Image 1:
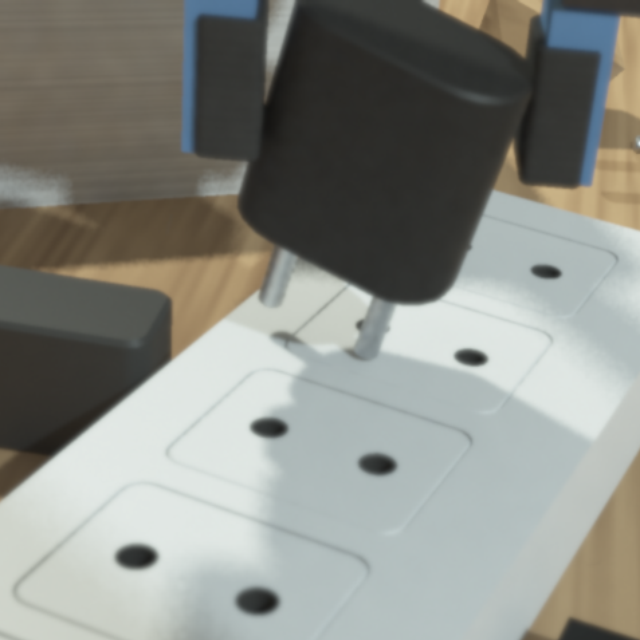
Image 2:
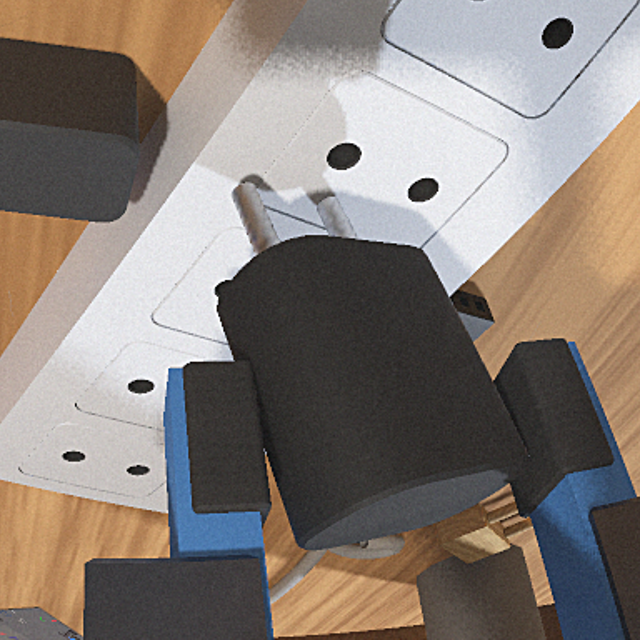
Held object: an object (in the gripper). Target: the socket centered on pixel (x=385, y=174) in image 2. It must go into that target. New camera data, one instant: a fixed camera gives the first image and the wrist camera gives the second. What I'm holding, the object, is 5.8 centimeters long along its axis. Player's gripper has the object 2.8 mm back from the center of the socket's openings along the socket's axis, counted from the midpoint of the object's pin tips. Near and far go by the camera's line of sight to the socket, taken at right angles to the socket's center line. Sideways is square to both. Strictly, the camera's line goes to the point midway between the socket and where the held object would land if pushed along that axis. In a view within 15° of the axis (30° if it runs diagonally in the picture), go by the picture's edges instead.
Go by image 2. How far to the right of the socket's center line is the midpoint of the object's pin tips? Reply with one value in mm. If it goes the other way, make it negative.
-18
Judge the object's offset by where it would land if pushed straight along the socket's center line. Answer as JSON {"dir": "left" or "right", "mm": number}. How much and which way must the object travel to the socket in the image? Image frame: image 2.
{"dir": "right", "mm": 18}
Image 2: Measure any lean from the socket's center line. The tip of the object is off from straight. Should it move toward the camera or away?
away
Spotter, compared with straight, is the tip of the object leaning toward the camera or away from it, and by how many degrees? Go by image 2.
Toward the camera, 10.8°
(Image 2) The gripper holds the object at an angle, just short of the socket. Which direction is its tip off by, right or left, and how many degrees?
Left, 8.3 degrees
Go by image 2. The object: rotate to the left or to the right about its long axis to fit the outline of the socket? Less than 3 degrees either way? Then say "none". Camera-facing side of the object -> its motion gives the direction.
none
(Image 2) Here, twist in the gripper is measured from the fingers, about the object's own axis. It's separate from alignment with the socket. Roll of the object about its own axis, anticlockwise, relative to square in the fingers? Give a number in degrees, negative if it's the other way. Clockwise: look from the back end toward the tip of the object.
-24.8
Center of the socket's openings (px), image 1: (421, 341)
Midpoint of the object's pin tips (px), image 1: (317, 327)
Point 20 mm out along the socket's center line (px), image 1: (433, 240)
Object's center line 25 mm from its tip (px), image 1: (358, 209)
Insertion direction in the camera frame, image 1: [-0.12, 0.84, 0.53]
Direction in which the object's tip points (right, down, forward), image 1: [-0.33, 0.74, 0.58]
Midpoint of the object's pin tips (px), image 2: (286, 196)
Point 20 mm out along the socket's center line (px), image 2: (416, 257)
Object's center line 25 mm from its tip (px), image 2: (341, 316)
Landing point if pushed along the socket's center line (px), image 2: (283, 185)
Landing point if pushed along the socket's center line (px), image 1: (316, 341)
